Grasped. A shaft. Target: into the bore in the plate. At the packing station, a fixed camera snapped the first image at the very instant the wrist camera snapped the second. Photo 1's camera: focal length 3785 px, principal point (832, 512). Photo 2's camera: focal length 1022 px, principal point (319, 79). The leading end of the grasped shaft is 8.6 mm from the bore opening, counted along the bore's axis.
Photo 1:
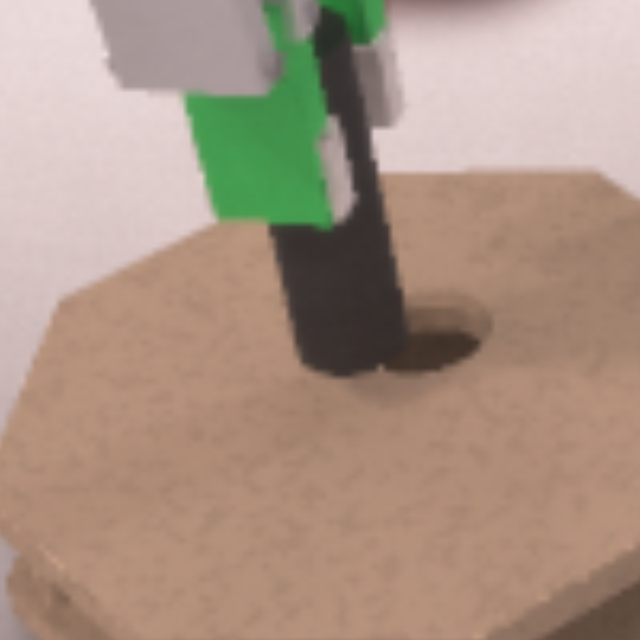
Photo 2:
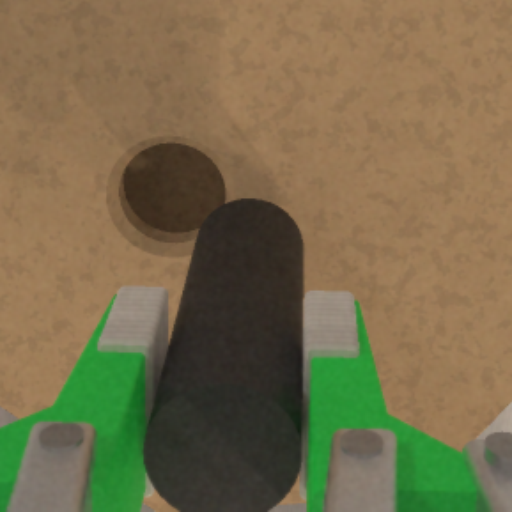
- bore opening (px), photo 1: (423, 331)
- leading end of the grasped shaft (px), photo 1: (353, 341)
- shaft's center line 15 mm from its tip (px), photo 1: (338, 268)
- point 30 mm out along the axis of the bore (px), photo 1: (394, 186)
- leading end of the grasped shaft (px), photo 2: (249, 248)
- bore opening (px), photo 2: (171, 197)
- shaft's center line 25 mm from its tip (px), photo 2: (240, 316)
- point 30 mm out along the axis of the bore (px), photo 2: (146, 268)
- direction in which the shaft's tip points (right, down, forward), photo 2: [-0.01, -0.25, 0.97]
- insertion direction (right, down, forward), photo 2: [-0.01, -0.25, 0.97]
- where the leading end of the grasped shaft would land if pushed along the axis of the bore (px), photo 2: (252, 229)
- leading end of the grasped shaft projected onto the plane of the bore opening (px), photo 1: (362, 382)
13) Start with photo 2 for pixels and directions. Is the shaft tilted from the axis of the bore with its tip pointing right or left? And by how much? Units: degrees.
0°
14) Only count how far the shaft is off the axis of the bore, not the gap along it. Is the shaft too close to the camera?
No.
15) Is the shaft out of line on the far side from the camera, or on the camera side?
On the far side from the camera, 2.6 mm.
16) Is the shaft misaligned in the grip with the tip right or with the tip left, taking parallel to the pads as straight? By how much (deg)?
0°
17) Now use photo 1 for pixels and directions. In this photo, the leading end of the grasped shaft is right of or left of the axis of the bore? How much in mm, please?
11.7 mm left
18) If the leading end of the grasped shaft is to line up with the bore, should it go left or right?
right
